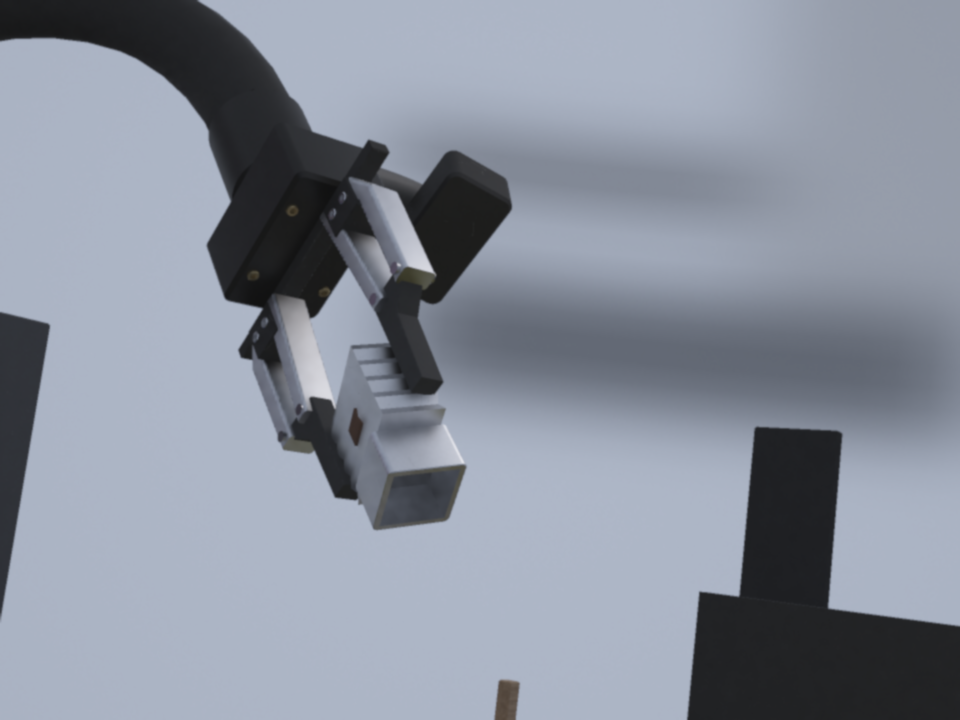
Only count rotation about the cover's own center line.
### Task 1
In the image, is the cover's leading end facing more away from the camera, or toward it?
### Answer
toward
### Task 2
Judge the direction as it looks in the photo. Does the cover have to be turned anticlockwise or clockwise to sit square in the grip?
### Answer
clockwise
